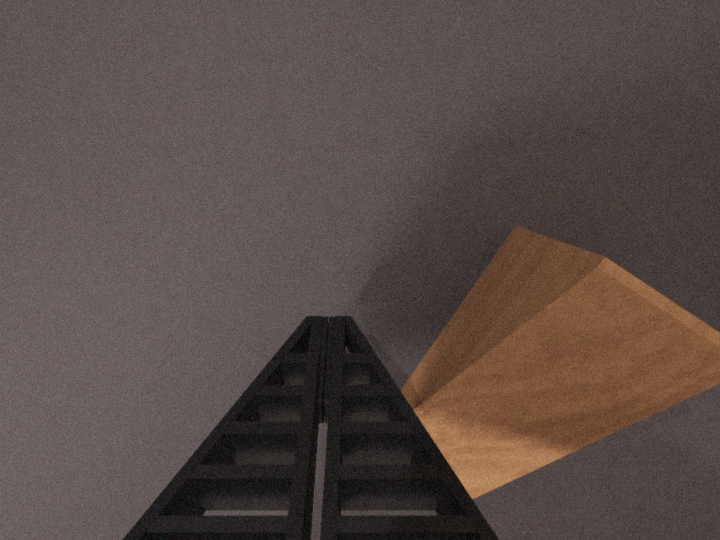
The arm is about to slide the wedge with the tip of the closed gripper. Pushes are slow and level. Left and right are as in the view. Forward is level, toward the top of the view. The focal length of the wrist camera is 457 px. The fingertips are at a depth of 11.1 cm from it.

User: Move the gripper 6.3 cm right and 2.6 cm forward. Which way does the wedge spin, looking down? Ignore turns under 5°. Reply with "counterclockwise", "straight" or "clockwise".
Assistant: clockwise

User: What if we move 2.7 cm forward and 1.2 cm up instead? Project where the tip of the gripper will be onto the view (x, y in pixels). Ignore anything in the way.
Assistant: (323, 218)

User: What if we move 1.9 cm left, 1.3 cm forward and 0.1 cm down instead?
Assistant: (249, 274)

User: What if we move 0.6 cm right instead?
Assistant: (355, 327)

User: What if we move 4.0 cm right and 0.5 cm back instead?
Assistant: (494, 345)

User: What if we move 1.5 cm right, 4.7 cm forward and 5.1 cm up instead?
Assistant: (427, 78)

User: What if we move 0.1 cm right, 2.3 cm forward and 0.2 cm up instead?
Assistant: (331, 232)
